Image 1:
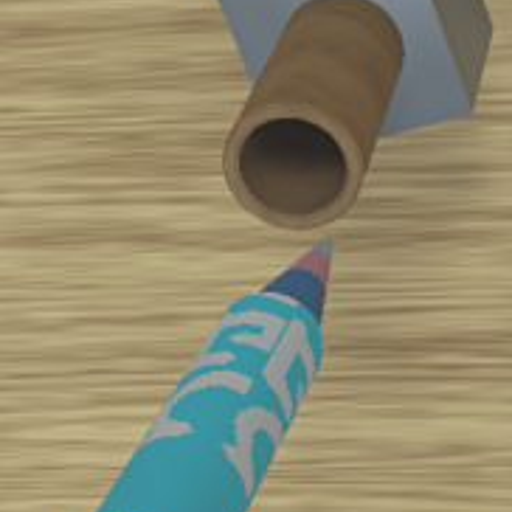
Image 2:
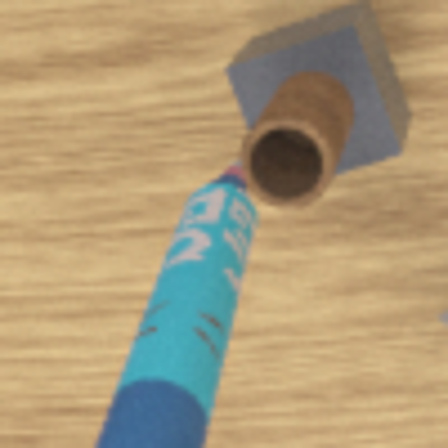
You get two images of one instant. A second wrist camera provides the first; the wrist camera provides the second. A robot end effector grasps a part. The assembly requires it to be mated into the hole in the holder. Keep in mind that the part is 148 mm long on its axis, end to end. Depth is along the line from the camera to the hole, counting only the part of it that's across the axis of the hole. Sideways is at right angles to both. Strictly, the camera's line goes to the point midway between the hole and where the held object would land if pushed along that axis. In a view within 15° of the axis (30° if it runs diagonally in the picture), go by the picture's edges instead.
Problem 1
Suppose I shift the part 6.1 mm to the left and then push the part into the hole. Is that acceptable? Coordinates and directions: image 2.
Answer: Not yet. That move goes the wrong way. Tilt the part's rear end 5.2° to the left, pivoting on its leading end. Move the part 6.1 mm to the right. Then push it straight in.

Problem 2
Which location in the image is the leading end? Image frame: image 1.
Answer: (328, 241)

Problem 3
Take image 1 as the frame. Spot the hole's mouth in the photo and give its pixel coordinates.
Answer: (291, 169)

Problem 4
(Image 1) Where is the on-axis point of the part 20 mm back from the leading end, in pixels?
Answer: (273, 338)

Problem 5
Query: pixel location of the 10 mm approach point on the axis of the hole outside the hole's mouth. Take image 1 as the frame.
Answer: (271, 215)

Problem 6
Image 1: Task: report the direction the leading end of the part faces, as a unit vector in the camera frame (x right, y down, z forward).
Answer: [0.16, -0.35, 0.92]

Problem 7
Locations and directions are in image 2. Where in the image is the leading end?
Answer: (238, 162)

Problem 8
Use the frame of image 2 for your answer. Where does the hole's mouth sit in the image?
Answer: (285, 164)

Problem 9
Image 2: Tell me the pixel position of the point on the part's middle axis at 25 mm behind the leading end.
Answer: (216, 231)

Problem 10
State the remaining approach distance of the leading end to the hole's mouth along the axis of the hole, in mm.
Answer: 9.3 mm

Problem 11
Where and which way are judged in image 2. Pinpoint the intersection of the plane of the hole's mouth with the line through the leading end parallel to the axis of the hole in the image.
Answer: (249, 144)

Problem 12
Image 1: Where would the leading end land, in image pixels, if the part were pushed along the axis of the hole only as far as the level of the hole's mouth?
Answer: (344, 197)
